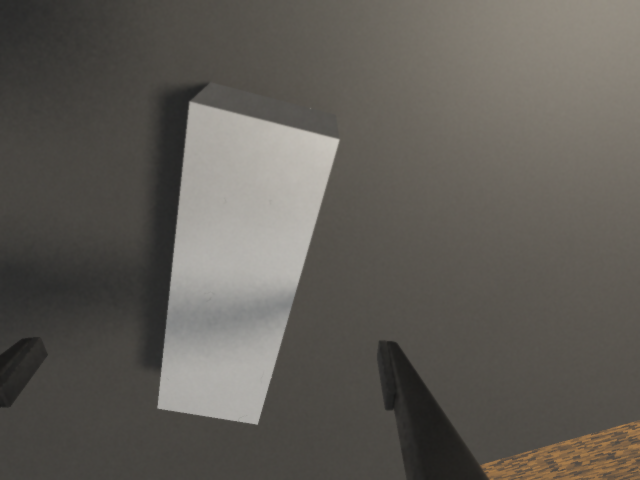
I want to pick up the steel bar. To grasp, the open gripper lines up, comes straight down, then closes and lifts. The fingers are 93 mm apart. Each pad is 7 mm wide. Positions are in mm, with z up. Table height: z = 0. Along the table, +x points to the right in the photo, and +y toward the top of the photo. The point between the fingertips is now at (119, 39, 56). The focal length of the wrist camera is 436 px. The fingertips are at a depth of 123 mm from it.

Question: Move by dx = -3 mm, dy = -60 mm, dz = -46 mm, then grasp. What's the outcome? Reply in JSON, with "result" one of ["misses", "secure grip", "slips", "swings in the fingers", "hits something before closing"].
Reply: {"result": "swings in the fingers"}

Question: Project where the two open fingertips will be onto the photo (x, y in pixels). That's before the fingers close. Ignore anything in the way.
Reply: (137, 371) and (348, 373)

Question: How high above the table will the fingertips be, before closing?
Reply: 10 mm

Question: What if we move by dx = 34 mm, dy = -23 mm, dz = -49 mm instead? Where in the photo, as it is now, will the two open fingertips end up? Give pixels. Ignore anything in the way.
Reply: (213, 299) and (442, 302)

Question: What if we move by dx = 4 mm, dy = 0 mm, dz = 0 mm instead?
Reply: (60, 345) and (392, 348)

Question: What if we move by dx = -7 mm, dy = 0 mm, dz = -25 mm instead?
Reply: (65, 291) and (348, 294)

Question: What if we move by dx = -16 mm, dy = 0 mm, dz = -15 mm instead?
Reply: (19, 310) and (319, 313)
